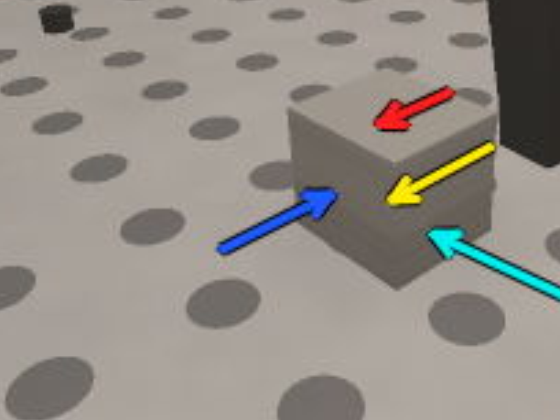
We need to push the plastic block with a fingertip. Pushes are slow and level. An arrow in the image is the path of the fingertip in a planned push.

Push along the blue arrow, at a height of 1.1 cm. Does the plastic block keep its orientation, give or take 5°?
No.

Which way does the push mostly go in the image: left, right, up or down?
right

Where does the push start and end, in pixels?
From (222, 249) to (330, 195)
